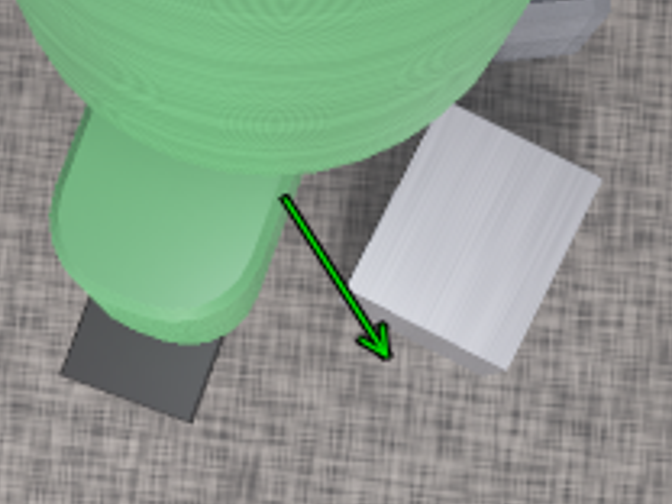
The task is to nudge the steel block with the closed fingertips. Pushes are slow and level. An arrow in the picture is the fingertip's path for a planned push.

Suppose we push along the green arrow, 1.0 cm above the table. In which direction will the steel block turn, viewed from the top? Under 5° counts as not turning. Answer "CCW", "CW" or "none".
CCW
